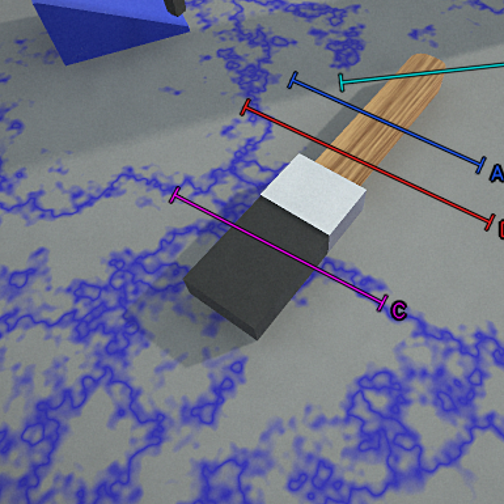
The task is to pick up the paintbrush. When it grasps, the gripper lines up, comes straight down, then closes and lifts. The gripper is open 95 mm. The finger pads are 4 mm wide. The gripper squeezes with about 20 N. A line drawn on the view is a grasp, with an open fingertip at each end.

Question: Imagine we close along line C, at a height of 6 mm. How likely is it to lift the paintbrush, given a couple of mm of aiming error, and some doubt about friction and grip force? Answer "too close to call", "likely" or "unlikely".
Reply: likely
